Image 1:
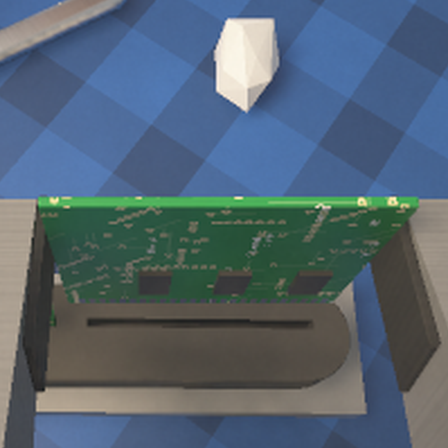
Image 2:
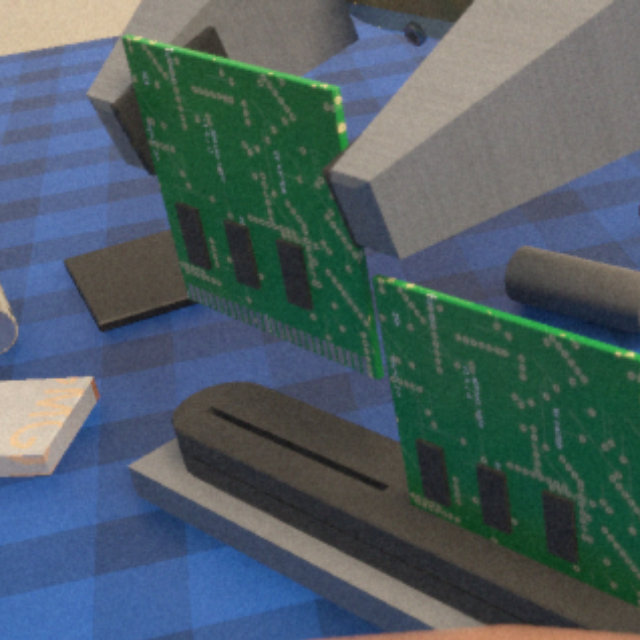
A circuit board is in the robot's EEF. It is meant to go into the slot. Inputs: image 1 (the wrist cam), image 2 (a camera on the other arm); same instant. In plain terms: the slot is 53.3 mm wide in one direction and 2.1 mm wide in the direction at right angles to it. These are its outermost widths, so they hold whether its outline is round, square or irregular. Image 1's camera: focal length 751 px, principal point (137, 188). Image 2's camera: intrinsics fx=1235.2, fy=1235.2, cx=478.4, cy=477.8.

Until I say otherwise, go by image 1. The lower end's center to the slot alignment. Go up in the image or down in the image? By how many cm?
up, 0.1 cm
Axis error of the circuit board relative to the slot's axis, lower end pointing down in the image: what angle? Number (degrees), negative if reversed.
1
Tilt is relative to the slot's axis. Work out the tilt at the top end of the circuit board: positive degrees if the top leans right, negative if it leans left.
-3°
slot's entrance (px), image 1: (200, 323)
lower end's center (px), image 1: (200, 299)
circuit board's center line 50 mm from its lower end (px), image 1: (227, 205)
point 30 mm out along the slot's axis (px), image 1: (219, 290)
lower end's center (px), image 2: (280, 335)
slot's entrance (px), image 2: (291, 446)
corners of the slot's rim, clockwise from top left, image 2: (205, 411), (213, 407), (389, 485), (381, 491)
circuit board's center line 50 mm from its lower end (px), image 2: (224, 69)
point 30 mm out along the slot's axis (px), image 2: (260, 312)
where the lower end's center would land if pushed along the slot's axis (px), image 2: (306, 449)
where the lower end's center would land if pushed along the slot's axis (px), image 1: (186, 326)
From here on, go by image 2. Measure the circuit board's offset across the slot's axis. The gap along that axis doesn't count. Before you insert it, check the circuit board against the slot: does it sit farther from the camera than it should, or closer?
Closer
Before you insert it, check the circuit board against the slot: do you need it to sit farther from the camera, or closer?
Farther
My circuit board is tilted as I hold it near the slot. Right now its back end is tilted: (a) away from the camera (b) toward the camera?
b
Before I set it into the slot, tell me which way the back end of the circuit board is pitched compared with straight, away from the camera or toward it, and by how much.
Toward the camera by 3°
